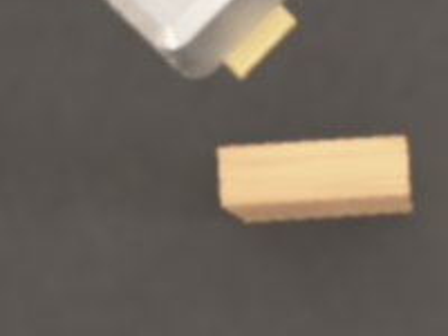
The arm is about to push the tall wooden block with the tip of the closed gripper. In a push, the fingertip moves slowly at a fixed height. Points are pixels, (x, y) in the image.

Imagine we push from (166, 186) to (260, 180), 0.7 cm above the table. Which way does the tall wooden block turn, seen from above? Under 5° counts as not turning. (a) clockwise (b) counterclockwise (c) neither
c
